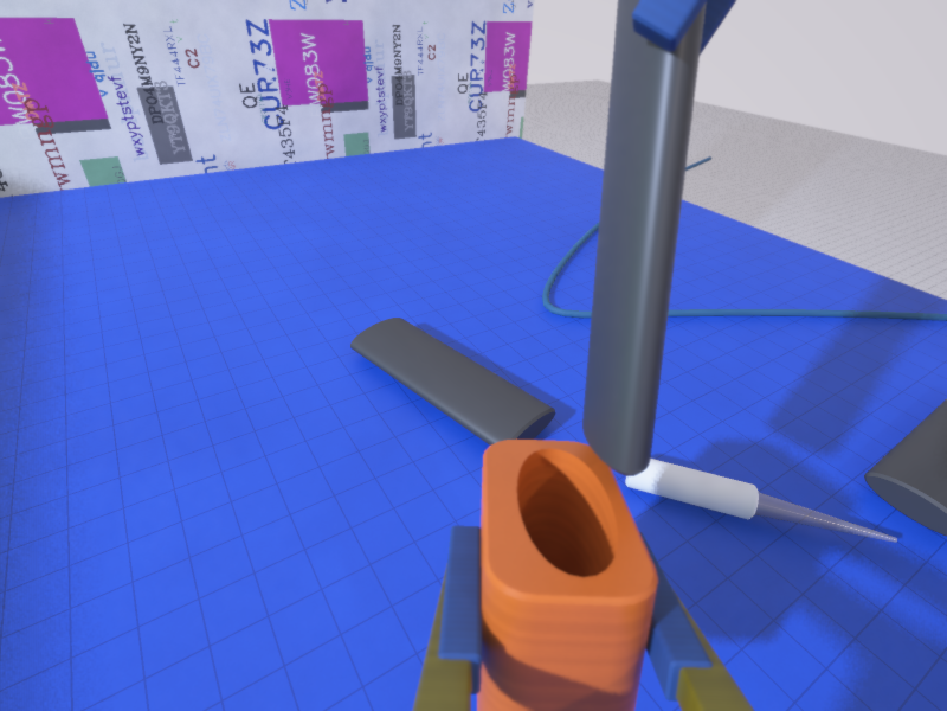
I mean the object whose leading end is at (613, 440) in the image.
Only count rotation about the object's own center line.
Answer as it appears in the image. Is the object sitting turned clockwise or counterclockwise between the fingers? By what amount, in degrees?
Counterclockwise, 14°
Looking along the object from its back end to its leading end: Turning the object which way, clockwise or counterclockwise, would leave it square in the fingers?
Clockwise
